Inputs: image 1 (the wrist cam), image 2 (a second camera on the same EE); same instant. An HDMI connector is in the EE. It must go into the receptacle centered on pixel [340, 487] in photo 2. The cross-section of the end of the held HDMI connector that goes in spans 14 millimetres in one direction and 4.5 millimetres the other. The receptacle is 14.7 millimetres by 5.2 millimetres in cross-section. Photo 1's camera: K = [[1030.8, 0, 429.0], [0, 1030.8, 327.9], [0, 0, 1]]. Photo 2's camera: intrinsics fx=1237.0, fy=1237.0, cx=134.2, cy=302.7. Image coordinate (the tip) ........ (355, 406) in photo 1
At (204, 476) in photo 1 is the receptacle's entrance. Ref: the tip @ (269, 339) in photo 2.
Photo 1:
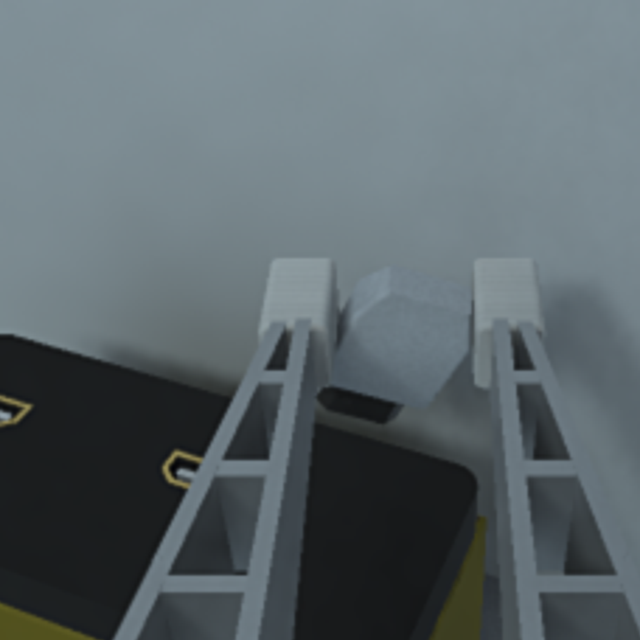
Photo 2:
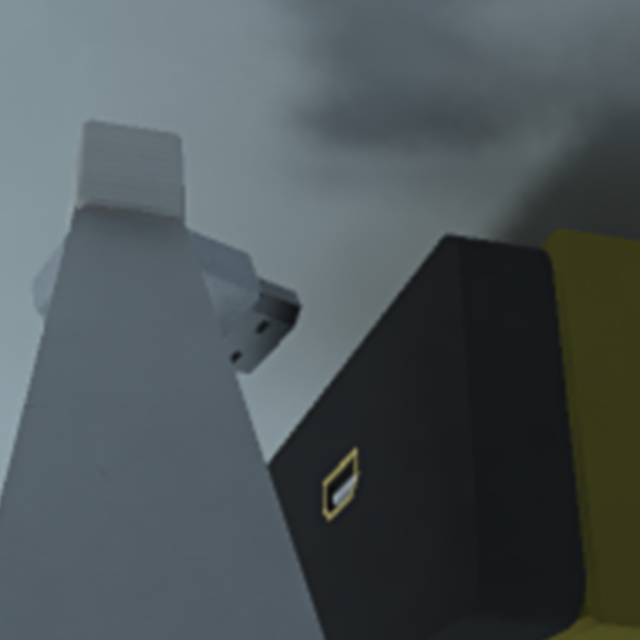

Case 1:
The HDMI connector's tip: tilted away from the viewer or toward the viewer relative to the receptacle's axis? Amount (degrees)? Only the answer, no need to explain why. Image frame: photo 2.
away, 24°
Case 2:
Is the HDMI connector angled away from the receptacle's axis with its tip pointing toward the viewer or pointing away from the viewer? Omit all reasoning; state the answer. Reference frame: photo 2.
away
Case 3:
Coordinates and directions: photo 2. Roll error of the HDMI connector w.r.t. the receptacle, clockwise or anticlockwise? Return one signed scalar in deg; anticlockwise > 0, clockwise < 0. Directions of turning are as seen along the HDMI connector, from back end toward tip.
+21
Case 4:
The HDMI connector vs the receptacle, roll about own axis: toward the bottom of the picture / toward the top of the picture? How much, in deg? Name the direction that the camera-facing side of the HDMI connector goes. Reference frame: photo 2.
up, 21°
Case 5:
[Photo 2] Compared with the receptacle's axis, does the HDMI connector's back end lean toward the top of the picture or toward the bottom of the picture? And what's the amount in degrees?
up, 8°
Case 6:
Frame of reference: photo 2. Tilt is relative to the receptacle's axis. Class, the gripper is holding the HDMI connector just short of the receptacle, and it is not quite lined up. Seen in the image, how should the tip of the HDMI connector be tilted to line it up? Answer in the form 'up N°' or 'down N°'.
up 8°
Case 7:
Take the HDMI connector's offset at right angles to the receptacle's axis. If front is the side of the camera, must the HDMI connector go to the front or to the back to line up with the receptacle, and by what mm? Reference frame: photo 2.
To the back, 20 mm.
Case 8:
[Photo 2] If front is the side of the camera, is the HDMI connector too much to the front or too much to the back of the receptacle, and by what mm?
Too much to the front, 20 mm.
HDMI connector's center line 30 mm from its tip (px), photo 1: (424, 300)
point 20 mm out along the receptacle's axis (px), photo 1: (187, 396)
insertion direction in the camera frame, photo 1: [0.00, 0.76, 0.65]
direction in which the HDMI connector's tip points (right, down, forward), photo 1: [-0.38, 0.57, 0.73]
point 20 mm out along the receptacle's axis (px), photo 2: (209, 470)
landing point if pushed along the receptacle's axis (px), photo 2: (400, 357)
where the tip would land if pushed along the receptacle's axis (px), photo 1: (360, 479)
